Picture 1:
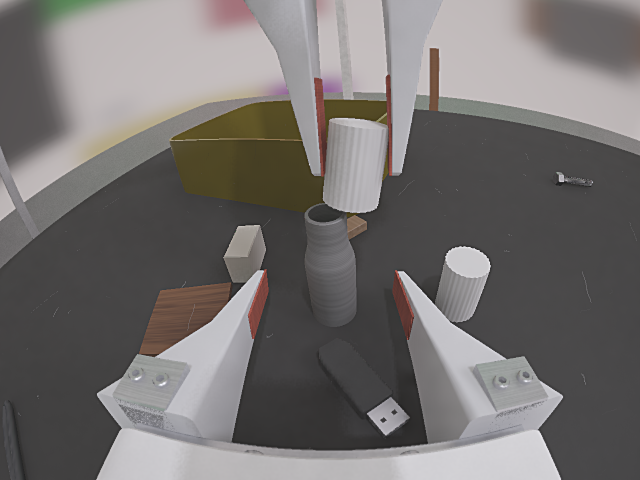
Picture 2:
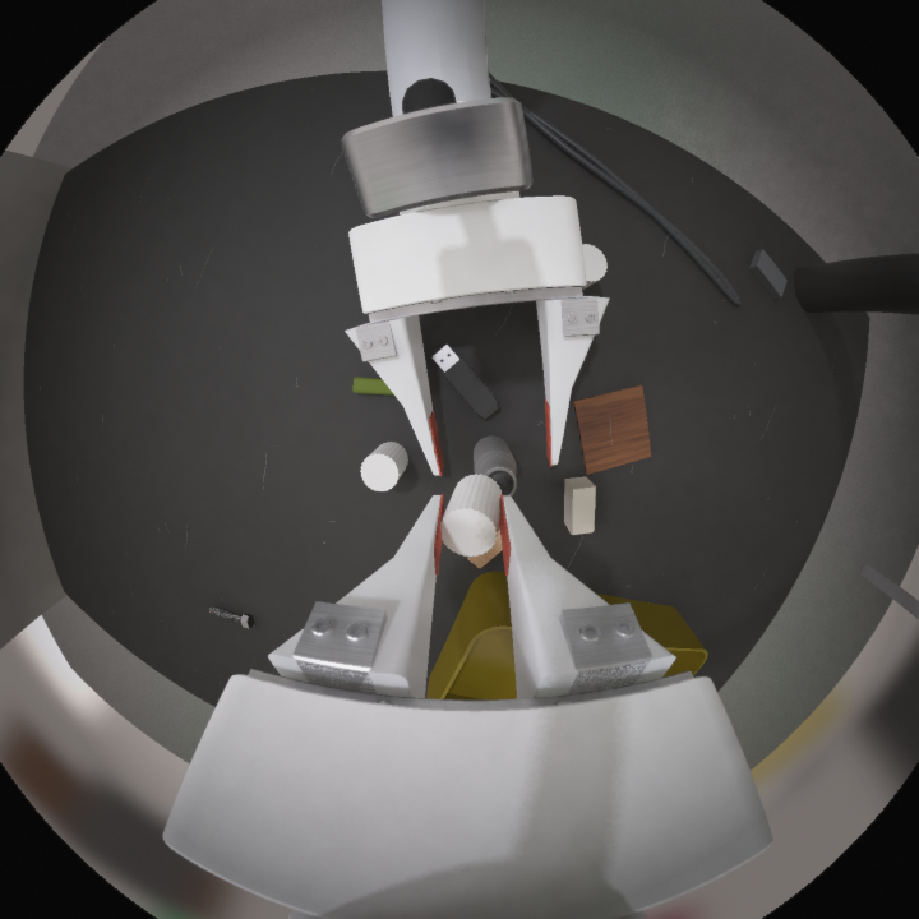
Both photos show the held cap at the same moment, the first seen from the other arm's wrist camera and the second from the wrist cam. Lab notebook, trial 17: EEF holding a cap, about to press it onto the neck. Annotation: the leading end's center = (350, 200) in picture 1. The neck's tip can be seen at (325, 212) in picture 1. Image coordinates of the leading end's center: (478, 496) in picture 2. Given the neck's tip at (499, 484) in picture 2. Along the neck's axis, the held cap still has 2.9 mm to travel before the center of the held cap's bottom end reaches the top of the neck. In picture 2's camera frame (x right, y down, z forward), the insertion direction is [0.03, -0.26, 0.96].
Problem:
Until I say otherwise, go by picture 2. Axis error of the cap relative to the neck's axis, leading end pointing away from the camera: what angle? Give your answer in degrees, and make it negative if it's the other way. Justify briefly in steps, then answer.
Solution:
Leading end at (478, 496)
30 mm back along its center line: (468, 531)
If it were straight, that would be at (480, 524)
The difference has a component of 5.9 px further from the camera
At about 2.34 px/mm, that's 5.9 / 2.34 = 2.5 mm
Its rear end leans asin(2.5 / 30) = 5° that way, so its leading end points nearer to the camera
Answer: -5
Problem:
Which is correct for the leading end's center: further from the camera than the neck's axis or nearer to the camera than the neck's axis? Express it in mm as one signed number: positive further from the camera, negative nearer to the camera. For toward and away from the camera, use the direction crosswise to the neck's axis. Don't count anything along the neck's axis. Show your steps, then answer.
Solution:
Picture 2: leading end at (478, 496), neck at (499, 484)
Picture 1: leading end at (350, 200), neck at (325, 212)
Let g be the gap along the axis, d the offset away from picture 2's camera, and s the offset to the right in picture 2
s ≈ -10.5 mm
In picture 2 it looks 2.8 mm out along the axis: 0.34 g + 0.94 d + 0.09 s = 2.8
In picture 1 it looks 3.9 mm out along the axis: 0.85 g + 0.52 d + 0.01 s = 3.9
Solving: g = 2.9 mm, d = 2.9 mm
Answer: 2.9
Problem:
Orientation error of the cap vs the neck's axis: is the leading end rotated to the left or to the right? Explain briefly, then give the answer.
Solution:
Leading end at (478, 496)
30 mm back along its center line: (468, 531)
If it were straight, that would be at (480, 524)
The difference has a component of 13.2 px to the left
At about 2.62 px/mm, that's 13.2 / 2.62 = 5.0 mm
Its rear end leans asin(5.0 / 30) = 10° that way, so its leading end points to the right
Answer: right
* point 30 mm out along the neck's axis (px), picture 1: (317, 139)
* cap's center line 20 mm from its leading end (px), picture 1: (356, 152)
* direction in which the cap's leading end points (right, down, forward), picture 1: [-0.07, 0.85, 0.52]
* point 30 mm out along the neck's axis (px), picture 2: (505, 510)
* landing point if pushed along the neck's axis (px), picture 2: (478, 493)
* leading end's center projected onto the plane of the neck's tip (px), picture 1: (350, 206)
